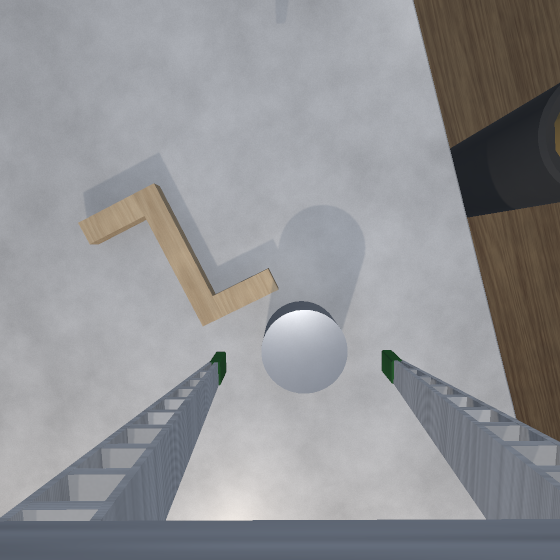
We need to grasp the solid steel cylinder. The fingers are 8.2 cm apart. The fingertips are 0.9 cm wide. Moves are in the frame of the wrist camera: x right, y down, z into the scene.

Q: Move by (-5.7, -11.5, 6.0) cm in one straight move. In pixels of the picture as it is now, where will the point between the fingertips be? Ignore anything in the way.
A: (219, 180)

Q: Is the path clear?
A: Yes
